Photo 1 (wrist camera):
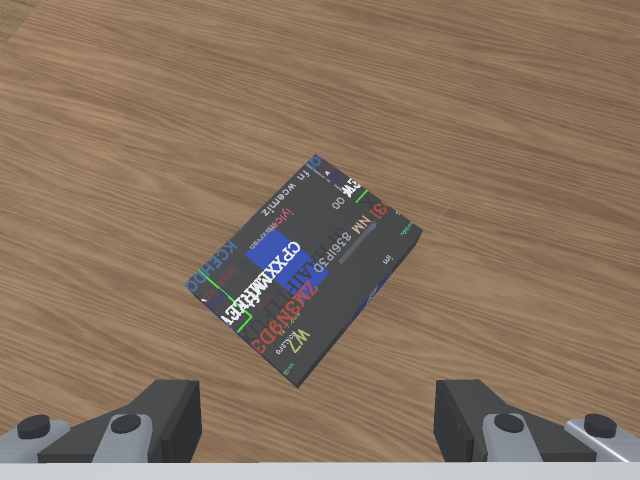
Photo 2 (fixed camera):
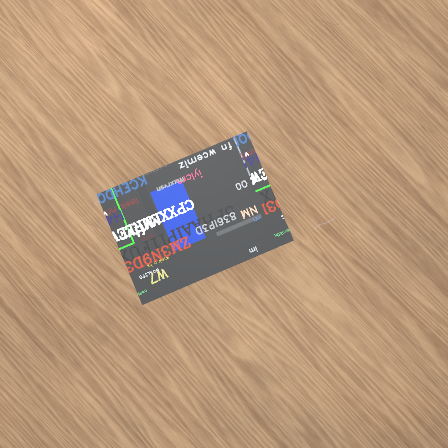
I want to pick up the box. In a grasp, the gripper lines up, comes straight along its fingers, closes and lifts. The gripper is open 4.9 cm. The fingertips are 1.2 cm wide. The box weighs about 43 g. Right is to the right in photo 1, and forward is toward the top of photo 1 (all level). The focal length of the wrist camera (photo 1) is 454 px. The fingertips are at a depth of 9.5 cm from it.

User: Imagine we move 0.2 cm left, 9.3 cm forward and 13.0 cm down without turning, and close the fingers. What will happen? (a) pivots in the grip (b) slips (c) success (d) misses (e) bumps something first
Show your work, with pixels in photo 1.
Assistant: Open fingertips: (270, 239) and (358, 239)
Their height above the table: 1.1 cm
Way in: a finger hits the box at (378, 258).
Answer: e

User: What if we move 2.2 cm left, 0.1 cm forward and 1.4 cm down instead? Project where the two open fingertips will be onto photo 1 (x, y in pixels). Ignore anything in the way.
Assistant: (124, 405) and (329, 405)

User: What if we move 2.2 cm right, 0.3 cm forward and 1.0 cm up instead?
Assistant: (305, 384) and (559, 384)

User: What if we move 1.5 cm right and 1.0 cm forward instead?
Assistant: (274, 359) and (498, 358)

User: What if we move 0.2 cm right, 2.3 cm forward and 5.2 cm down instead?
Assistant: (252, 340) and (398, 340)

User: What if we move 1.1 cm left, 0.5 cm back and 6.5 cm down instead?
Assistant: (213, 431) and (358, 431)

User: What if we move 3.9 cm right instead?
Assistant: (388, 406) and (620, 406)
